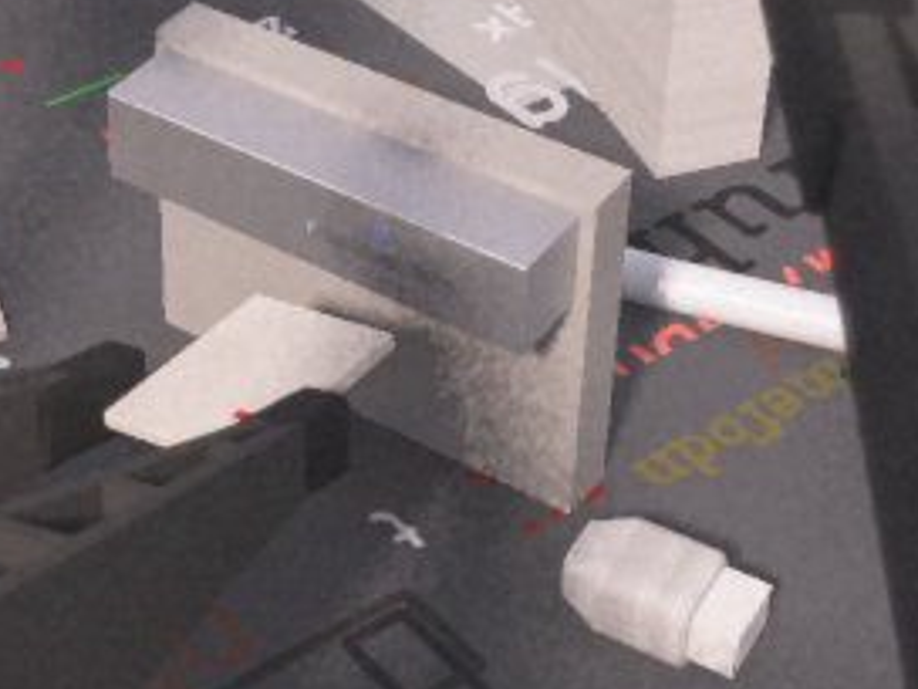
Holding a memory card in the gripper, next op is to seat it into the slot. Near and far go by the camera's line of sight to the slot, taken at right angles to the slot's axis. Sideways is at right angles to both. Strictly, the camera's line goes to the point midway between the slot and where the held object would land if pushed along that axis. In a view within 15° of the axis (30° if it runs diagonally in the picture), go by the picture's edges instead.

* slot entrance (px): [378, 257]
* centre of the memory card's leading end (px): [324, 319]
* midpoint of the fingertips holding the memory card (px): [224, 404]
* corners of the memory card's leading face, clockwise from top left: [256, 293], [393, 333], [396, 346], [259, 306]
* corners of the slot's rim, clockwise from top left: [306, 219], [454, 283], [453, 297], [306, 233]
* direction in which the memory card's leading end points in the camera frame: [0.66, -0.42, 0.63]
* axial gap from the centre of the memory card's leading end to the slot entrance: 12.9 mm
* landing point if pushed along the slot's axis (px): [377, 270]
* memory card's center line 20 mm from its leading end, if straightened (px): [238, 400]

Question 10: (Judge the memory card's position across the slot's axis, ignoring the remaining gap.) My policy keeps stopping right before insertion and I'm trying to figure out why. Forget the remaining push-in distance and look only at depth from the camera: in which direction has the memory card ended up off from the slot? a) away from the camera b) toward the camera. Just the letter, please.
a

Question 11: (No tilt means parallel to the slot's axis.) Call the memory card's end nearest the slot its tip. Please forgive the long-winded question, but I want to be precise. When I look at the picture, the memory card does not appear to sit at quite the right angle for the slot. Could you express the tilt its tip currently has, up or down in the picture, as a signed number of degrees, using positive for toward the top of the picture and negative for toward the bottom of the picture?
-3°

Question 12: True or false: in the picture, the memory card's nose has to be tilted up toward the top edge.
True

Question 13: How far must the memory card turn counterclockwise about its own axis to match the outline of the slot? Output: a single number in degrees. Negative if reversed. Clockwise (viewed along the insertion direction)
-13

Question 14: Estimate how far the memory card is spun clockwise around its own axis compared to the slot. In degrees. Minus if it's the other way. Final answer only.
-13
